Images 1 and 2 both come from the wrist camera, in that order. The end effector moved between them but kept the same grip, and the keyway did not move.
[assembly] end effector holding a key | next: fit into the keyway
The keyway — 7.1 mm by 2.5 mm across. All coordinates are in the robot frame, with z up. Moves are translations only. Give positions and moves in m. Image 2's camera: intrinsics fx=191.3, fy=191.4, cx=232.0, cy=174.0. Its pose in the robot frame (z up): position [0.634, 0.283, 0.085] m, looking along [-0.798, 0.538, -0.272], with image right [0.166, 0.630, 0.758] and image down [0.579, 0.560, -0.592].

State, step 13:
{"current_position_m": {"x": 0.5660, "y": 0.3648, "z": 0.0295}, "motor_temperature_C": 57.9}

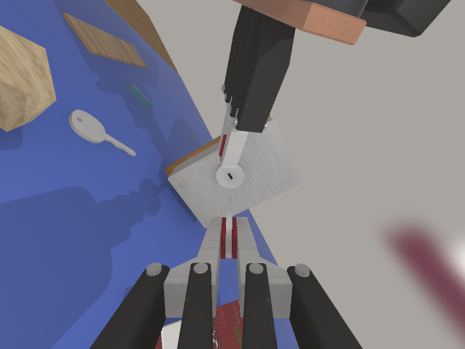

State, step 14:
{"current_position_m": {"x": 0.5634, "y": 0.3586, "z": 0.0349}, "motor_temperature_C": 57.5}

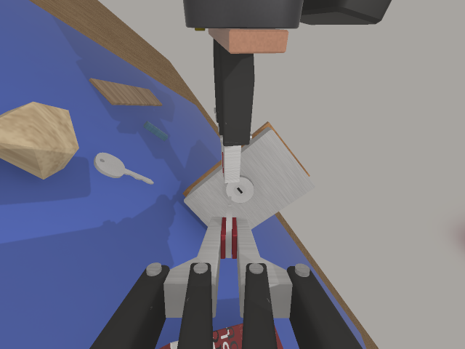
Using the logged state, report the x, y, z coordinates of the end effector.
{"x": 0.5634, "y": 0.3586, "z": 0.0349}
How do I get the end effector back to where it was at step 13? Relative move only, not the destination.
{"x": 0.0026, "y": 0.0062, "z": -0.0054}
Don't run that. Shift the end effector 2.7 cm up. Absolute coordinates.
{"x": 0.5634, "y": 0.3586, "z": 0.0619}
